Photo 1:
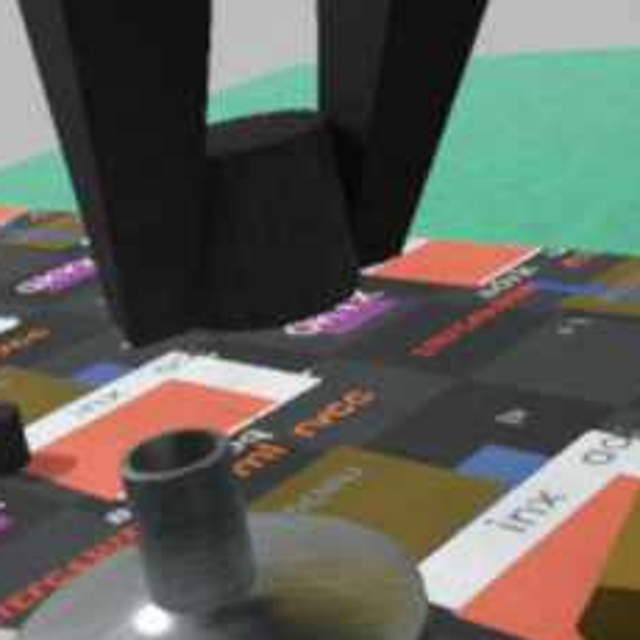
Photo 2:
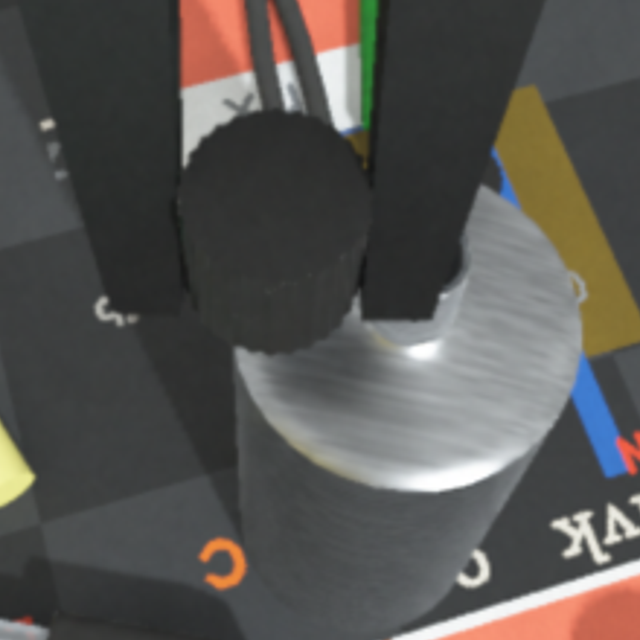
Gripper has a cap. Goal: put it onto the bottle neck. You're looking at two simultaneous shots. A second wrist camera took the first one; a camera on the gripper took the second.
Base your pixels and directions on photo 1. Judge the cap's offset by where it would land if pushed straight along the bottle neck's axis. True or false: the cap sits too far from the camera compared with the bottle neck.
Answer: True
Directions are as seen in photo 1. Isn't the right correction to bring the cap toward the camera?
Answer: Yes
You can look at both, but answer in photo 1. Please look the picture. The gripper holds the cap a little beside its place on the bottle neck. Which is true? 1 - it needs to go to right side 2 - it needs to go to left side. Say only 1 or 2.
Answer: 2
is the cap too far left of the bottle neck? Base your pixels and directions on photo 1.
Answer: no
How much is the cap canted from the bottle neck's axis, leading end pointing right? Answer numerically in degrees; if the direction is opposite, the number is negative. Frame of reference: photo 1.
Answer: 0.3
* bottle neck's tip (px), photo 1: (173, 450)
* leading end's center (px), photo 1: (275, 299)
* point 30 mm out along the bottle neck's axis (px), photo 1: (96, 123)
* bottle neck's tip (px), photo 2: (423, 253)
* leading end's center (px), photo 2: (272, 274)
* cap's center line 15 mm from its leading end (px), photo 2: (274, 201)
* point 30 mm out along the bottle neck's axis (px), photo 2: (462, 99)
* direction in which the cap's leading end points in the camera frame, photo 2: [-0.01, 0.44, 0.90]
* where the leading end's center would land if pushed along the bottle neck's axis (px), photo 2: (271, 306)
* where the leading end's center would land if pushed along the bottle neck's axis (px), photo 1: (291, 376)
